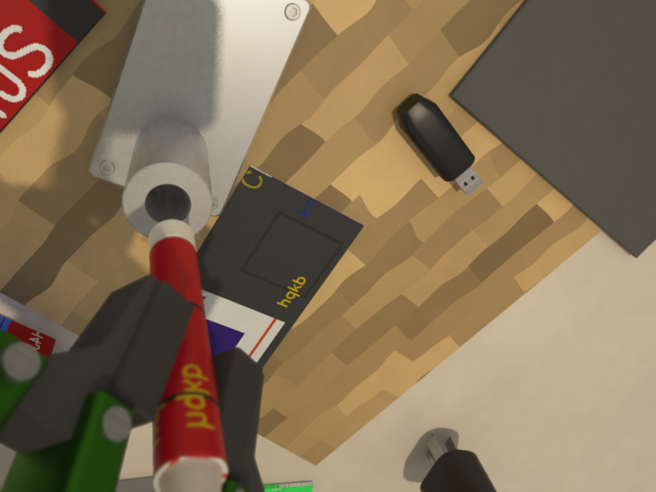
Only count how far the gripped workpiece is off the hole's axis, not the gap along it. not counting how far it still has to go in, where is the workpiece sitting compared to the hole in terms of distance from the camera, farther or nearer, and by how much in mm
nearer, 2.4 mm

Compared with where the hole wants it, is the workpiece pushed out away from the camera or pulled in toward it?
Pulled in

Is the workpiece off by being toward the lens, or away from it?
Toward the lens, 2.4 mm.

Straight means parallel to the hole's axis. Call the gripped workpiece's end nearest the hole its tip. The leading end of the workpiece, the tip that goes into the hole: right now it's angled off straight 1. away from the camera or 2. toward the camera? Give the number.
2

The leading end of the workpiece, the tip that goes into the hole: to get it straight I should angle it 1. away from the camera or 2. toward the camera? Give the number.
1

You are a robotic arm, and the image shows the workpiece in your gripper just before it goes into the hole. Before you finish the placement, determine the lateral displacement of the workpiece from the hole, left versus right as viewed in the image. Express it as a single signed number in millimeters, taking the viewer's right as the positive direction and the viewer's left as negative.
+1.3 mm

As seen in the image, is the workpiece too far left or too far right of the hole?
Too far right

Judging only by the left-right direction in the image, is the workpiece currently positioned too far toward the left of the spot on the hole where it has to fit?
No

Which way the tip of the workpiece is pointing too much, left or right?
It points too much to the left.

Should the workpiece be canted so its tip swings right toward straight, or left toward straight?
Right

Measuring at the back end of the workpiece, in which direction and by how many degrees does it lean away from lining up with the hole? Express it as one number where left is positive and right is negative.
-4°
